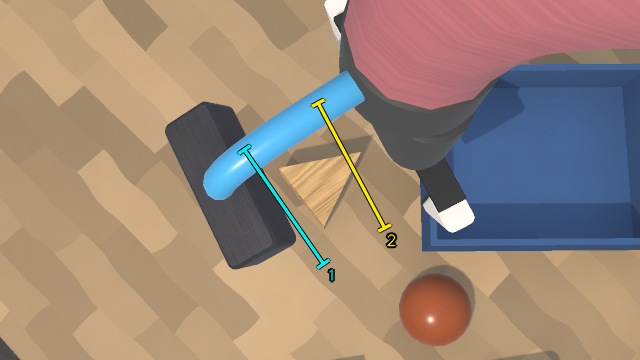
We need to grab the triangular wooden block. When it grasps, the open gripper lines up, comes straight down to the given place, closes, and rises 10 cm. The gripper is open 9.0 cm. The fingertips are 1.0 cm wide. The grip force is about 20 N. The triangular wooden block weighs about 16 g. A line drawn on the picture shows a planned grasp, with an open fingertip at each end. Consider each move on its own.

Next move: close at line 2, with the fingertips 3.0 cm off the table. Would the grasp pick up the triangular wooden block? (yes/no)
no

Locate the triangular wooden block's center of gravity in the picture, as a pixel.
(321, 184)

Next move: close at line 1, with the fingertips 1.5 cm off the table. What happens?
The fingers miss it, and close on air.
